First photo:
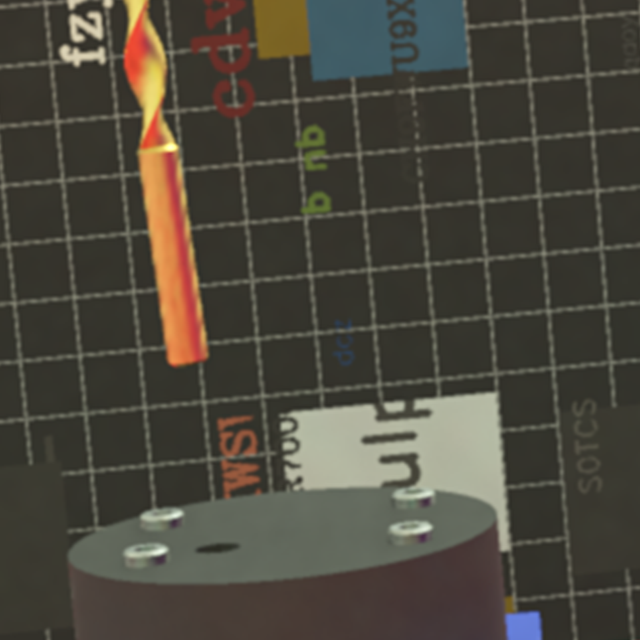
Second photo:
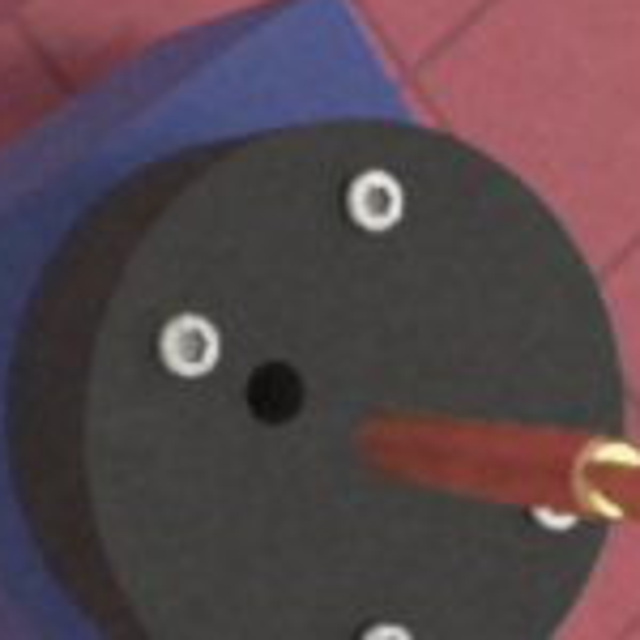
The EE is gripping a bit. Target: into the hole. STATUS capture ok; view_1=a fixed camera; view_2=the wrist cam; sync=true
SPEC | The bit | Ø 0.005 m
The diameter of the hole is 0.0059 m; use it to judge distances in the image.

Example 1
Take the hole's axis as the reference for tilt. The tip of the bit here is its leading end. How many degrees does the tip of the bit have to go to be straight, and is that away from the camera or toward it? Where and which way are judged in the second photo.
4°, toward the camera

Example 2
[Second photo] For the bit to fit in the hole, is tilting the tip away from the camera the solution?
No

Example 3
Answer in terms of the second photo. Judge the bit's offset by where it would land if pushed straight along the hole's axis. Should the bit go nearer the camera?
No

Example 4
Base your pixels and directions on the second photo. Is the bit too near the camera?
Yes

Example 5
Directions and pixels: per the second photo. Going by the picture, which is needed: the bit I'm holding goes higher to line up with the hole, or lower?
higher

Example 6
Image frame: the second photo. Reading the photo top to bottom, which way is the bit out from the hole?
Toward the bottom

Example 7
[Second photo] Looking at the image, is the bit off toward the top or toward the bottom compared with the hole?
It's off toward the bottom of the image.
